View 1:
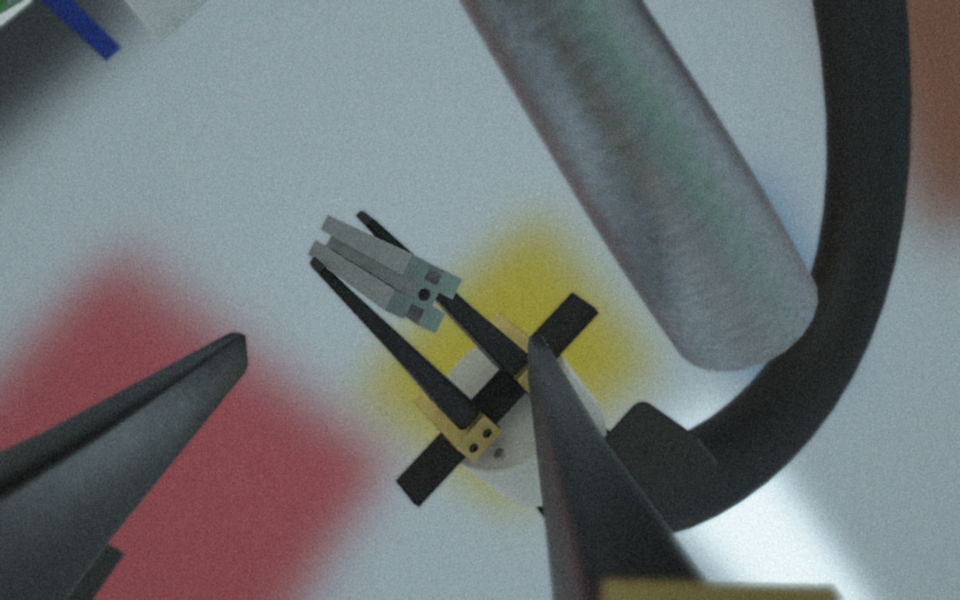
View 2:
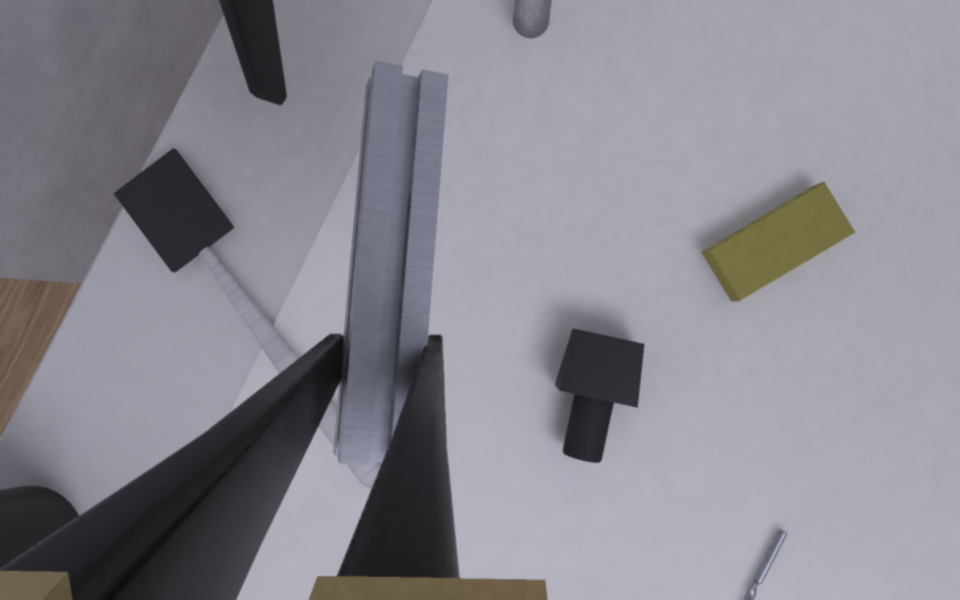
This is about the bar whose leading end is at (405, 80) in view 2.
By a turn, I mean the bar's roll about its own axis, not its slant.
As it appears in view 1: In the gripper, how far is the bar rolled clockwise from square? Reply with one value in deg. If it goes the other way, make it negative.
-18

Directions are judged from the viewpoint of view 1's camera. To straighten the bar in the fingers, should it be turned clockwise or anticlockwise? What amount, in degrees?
Clockwise, 18 degrees

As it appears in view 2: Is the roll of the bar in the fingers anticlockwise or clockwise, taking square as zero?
Clockwise

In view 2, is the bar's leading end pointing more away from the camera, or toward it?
Away
